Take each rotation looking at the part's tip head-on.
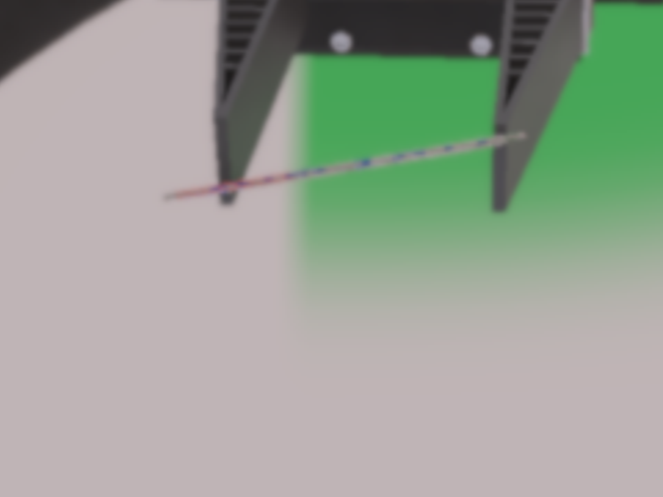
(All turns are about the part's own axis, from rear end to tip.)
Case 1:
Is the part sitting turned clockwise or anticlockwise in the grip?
anticlockwise
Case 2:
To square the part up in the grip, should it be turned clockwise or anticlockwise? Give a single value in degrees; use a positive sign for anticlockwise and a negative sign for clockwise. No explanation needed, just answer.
-11
